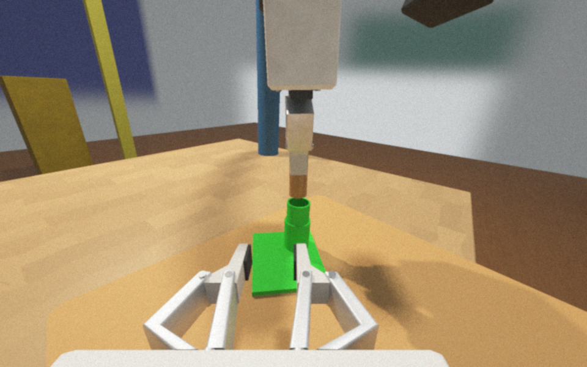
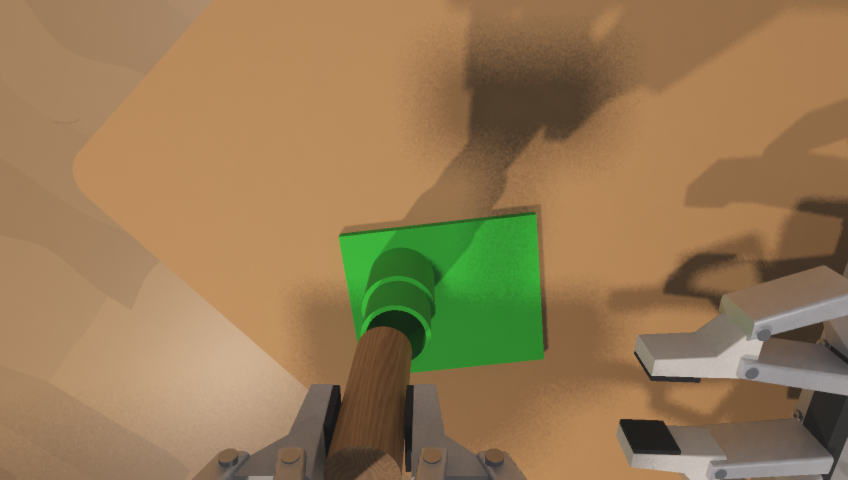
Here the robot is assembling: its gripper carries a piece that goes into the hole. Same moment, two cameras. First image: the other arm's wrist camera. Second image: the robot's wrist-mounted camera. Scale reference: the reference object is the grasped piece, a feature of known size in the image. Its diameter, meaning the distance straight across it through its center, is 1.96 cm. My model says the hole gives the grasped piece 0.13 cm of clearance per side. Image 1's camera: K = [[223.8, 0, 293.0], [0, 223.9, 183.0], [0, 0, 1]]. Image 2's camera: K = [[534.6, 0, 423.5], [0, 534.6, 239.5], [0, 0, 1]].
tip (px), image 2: x=384, y=350
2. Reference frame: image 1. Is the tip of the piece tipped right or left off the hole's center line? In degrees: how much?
1.9 deg right
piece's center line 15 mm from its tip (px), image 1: x=298, y=181
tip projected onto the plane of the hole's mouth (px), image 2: x=385, y=340
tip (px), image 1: x=297, y=194
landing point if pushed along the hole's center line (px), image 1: x=297, y=200
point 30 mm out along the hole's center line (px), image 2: x=390, y=384
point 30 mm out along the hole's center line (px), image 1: x=300, y=176
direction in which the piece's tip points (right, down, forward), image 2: [0.02, -0.35, 0.94]
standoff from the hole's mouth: 0.73 cm
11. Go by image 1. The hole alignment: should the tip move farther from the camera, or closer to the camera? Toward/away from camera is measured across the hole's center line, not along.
closer
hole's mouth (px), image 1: x=298, y=202
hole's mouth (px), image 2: x=395, y=337
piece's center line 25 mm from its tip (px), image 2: x=376, y=394
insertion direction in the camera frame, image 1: [-0.05, 0.92, 0.39]
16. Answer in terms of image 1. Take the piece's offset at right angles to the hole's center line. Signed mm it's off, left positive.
1.6 mm
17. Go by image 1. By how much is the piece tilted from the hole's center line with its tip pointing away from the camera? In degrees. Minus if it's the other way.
-1.2
